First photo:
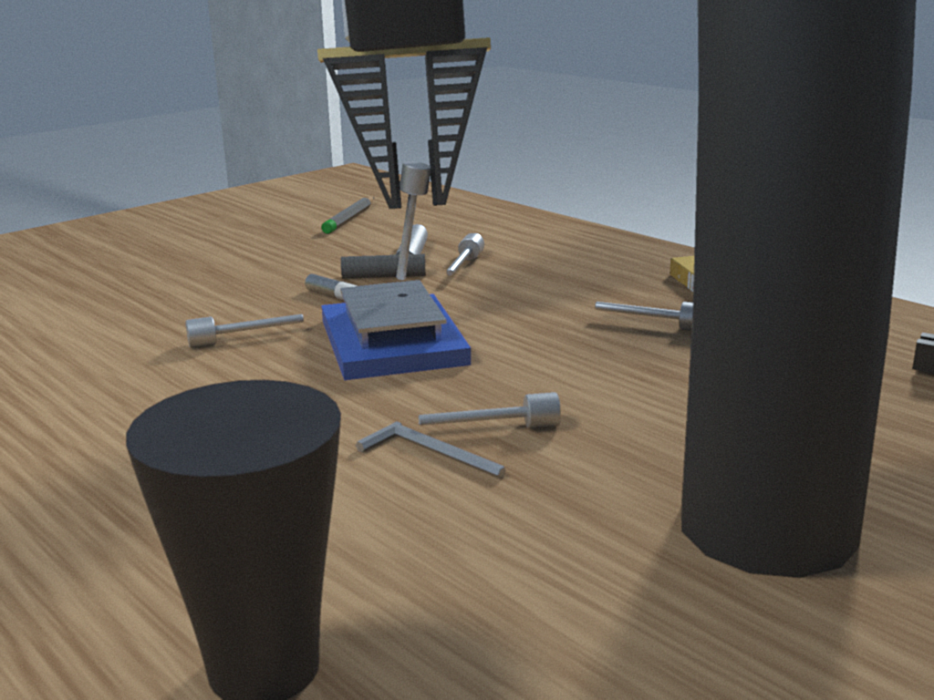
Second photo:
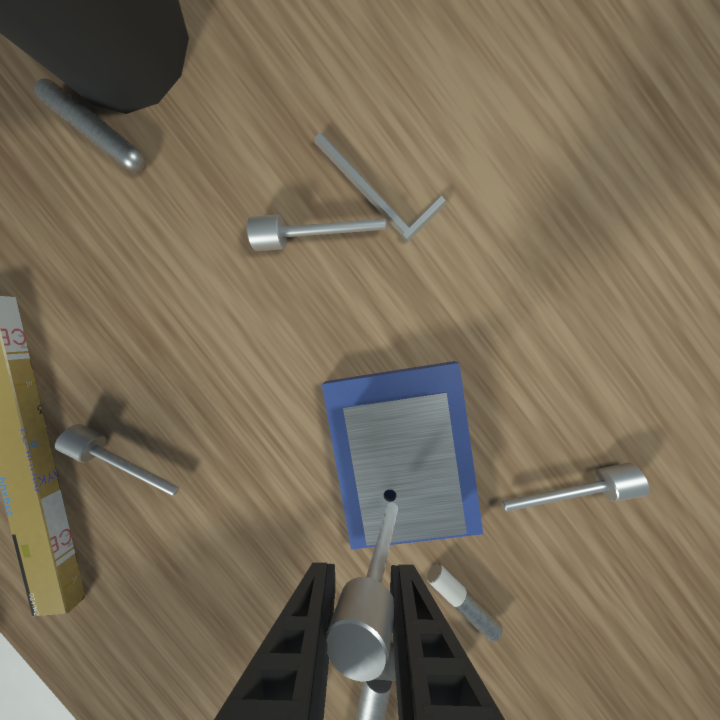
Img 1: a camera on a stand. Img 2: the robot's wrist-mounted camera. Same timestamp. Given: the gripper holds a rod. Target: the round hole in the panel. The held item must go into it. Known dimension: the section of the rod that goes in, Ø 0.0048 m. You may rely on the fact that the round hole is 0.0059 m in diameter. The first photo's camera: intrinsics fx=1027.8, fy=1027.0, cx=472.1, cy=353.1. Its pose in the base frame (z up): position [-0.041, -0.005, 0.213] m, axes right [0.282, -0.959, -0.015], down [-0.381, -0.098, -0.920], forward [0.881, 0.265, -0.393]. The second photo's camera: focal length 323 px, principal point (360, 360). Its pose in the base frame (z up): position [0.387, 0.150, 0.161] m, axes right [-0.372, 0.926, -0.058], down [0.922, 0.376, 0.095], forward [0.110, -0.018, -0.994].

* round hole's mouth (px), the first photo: (402, 295)
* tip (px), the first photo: (400, 278)
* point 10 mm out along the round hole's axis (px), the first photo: (402, 277)
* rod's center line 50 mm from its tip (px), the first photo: (413, 188)
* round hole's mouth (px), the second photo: (390, 495)
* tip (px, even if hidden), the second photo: (392, 507)
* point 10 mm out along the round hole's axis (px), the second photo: (390, 507)
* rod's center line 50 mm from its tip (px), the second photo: (366, 606)
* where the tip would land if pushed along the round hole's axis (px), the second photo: (391, 495)
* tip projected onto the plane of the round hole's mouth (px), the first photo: (401, 295)
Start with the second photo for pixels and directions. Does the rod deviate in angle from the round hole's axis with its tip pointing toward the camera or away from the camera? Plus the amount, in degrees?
away, 1°
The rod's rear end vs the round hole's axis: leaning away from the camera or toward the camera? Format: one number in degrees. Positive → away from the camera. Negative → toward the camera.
-1
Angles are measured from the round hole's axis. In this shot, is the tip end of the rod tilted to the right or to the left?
It's tilted to the right.
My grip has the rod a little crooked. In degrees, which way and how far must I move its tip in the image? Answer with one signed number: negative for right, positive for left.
10°
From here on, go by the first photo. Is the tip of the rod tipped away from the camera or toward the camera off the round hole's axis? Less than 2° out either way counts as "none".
none
